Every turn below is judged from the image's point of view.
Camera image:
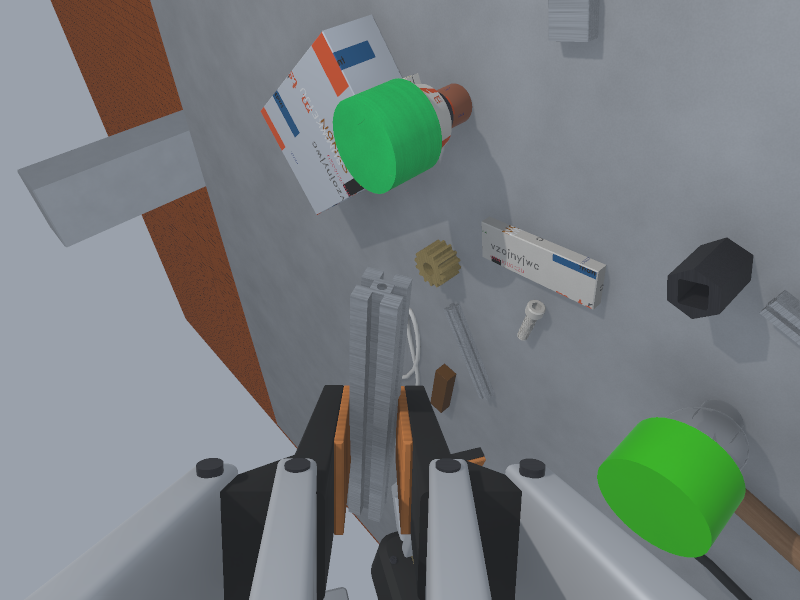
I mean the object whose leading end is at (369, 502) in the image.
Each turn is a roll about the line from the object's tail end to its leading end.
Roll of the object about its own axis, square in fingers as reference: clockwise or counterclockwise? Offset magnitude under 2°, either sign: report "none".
Clockwise
